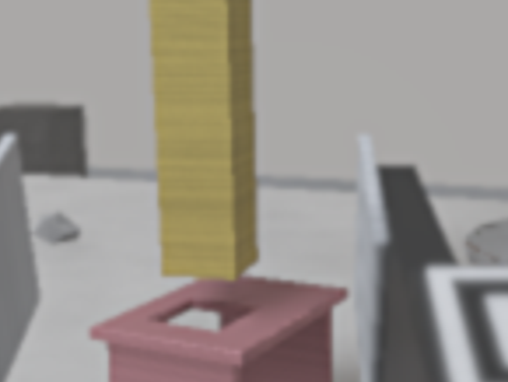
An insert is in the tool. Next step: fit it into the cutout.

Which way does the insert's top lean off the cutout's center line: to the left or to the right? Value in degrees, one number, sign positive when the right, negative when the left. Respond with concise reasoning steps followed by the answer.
Tip at [211, 268]
50 mm back along its center line: [204, 67]
If it were straight, that would be at [206, 67]
The difference has a component of 1.8 px to the left
At about 4.15 px/mm, that's 1.8 / 4.15 = 0.4 mm
Its top leans asin(0.4 / 50) = 0° that way
Final answer: 0

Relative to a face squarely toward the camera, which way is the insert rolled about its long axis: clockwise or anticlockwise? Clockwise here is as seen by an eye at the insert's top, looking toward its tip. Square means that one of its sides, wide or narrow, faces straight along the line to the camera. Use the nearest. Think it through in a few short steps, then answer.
Across its tip, its midline runs from [176, 266] to [247, 270]
Square to the camera, that would run from [173, 269] to [249, 266]
So it's rolled about 20° clockwise
Final answer: clockwise

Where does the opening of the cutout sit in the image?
[203, 313]

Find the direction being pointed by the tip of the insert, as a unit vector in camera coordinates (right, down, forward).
[0.02, 0.98, 0.19]

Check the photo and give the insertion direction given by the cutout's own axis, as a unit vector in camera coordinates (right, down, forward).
[0.01, 0.98, 0.20]

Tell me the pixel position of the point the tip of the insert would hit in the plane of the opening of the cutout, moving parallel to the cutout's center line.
[212, 308]
